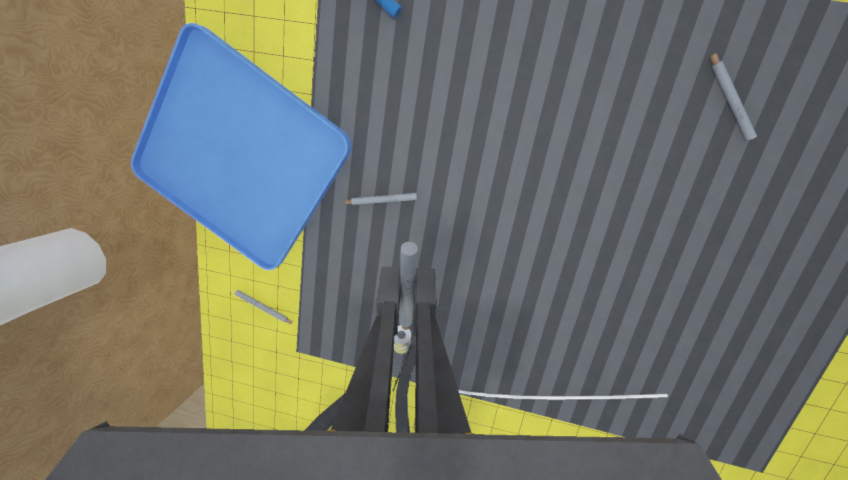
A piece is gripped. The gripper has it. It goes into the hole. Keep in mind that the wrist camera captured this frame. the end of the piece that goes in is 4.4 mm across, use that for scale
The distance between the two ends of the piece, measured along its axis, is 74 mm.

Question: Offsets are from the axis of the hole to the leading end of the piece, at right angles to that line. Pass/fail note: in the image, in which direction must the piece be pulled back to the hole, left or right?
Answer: Left

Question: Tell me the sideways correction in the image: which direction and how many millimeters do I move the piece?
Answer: Left, 2 mm

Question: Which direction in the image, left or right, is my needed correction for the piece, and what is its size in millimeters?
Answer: Left, 2 mm

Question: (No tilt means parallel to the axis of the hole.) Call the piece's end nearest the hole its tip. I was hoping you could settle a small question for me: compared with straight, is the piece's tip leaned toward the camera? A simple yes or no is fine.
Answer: Yes

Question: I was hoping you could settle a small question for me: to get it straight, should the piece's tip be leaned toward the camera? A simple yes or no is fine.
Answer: No

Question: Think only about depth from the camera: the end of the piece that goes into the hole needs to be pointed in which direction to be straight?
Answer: Away from the camera

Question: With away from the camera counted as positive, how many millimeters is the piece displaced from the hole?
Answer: 2 mm

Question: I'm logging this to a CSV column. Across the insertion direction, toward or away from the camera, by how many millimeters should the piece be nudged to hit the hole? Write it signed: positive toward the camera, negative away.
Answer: 2

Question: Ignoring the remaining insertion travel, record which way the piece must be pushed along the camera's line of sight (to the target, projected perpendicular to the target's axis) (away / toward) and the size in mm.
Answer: Toward, 2 mm
